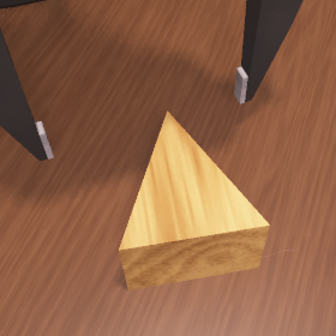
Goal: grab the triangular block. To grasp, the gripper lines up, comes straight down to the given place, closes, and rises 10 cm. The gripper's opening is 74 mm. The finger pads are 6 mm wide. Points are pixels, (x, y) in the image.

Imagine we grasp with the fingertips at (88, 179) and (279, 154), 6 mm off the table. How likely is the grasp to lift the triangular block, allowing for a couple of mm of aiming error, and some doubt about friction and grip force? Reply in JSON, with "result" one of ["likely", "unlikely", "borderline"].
{"result": "likely"}
